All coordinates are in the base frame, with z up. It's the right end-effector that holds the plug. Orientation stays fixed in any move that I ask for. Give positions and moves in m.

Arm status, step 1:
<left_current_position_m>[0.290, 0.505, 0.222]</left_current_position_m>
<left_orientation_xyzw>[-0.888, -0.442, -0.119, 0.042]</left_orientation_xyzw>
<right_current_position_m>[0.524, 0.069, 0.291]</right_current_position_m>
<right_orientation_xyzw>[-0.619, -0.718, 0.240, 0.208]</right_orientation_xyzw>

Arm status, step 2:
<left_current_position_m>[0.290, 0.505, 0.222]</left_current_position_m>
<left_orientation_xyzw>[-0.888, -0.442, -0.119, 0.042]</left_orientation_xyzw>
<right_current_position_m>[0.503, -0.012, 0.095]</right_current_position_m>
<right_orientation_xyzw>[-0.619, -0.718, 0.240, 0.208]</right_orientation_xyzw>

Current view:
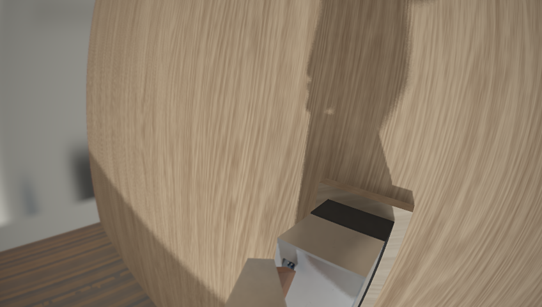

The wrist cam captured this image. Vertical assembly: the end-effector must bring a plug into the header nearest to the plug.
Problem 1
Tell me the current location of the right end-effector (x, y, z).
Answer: [0.503, -0.012, 0.095]
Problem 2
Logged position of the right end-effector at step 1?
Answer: [0.524, 0.069, 0.291]
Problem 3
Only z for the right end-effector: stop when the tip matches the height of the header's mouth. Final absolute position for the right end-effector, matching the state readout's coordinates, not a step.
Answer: [0.503, -0.012, 0.088]
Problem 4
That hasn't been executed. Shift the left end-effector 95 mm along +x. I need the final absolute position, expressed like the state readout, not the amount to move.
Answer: [0.385, 0.505, 0.222]
